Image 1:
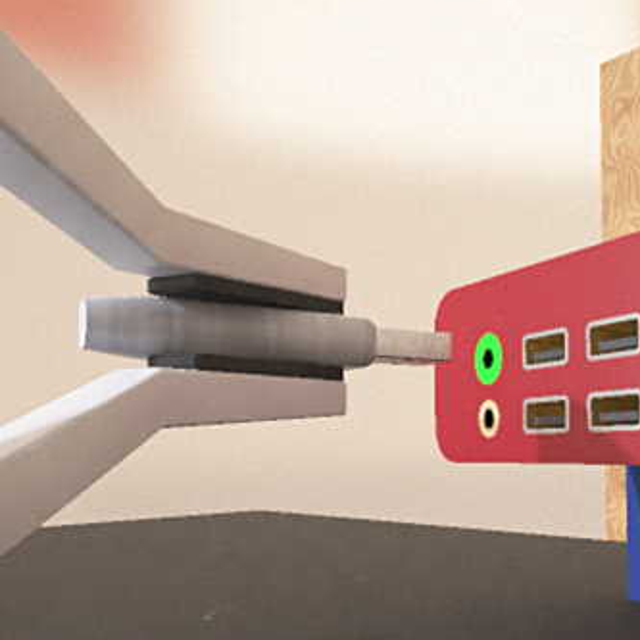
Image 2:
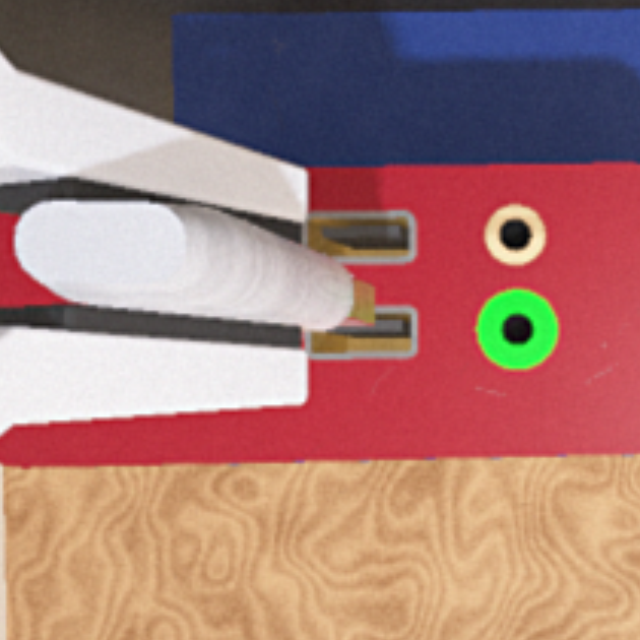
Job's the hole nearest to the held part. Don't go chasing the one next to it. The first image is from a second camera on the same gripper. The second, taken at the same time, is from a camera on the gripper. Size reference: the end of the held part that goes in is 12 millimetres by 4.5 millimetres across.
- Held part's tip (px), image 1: (436, 350)
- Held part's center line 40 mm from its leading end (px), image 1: (135, 328)
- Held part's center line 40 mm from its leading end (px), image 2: (138, 253)
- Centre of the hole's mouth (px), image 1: (544, 349)
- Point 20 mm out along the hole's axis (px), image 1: (440, 339)
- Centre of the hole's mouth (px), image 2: (361, 332)
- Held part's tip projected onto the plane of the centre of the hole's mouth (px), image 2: (381, 320)
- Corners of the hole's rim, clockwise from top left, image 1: (525, 339), (565, 331), (565, 360), (525, 365)
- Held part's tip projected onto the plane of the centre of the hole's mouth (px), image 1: (536, 358)
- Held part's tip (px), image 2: (318, 305)
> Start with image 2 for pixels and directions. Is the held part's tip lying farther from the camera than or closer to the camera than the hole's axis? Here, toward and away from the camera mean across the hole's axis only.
Closer
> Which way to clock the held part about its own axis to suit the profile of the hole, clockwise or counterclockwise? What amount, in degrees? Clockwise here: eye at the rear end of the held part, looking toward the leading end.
Counterclockwise, 1°
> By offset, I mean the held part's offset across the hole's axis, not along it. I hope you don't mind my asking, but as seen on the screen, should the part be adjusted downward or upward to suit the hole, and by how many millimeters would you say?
Downward, 2.0 mm
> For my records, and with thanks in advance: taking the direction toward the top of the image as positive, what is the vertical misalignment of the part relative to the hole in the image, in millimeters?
+2.0 mm
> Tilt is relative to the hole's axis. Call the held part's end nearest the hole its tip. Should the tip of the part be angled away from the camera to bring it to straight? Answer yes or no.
no
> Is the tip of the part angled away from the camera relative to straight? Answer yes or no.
yes
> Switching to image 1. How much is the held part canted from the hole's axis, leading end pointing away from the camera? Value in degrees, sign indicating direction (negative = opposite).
-4
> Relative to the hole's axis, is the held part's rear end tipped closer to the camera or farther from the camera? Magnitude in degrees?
Farther, 4°
